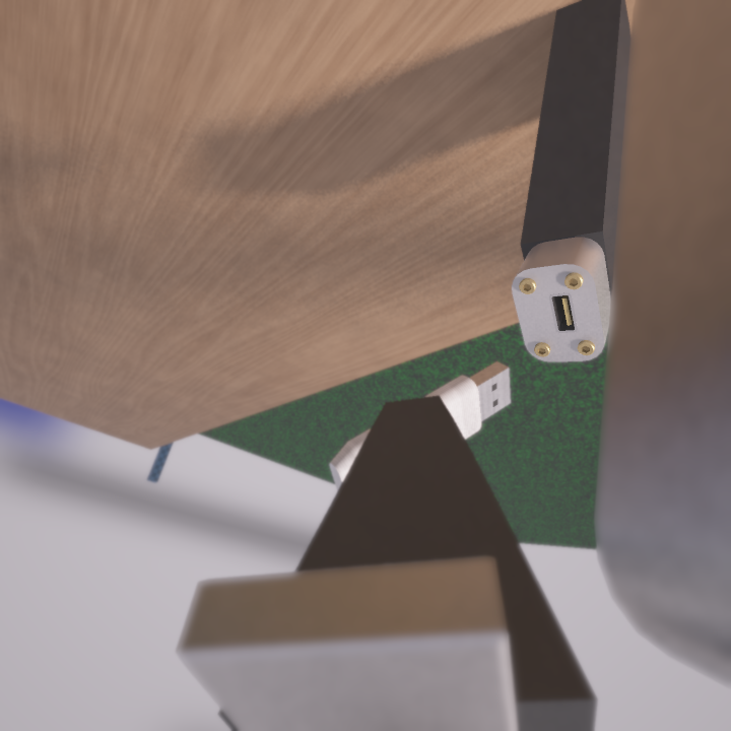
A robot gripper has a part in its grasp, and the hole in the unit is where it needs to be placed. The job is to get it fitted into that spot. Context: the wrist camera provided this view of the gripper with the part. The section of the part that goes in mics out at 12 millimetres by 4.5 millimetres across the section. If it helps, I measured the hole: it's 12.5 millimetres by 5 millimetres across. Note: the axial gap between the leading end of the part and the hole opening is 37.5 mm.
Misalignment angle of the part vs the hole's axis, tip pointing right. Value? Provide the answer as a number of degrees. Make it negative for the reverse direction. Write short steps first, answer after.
Tip at [504, 382]
50 mm back along its center line: [350, 477]
If it were straight, that would be at [438, 527]
The difference has a component of 105.8 px left
At about 4.57 px/mm, that's 105.8 / 4.57 = 23.2 mm
Its back end leans asin(23.2 / 50) = 28° that way, so its tip points right
Answer: 28
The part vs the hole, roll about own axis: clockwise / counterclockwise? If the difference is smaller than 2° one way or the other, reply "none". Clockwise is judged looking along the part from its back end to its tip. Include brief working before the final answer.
Across its tip, its midline runs from [498, 378] to [510, 385]
Matched to the hole, that would run from [498, 380] to [510, 384]
So it's rolled about 10° clockwise
Answer: Clockwise
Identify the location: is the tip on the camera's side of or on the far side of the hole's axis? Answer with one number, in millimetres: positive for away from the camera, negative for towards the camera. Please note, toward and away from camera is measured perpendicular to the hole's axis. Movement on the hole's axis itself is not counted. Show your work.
Tip at [504, 382], hole at [563, 313]
Gap along the axis ≈ 37.5 mm
Pushed straight in, it lands at [536, 311]
Its miss has a component of 7.1 px away from the camera
Scale that way ≈ 2.74 px/mm
Offset = 7.1 / 2.74 = 2.6 mm
Answer: 2.6
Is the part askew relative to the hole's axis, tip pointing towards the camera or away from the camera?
Towards
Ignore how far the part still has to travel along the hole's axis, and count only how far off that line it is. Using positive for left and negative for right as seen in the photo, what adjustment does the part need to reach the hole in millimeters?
-7.8 mm
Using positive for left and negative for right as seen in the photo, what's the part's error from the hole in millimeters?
+7.8 mm
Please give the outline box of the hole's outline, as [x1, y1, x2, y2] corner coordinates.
[551, 295, 575, 331]
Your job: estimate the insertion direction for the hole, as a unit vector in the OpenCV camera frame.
[0.45, -0.58, 0.68]
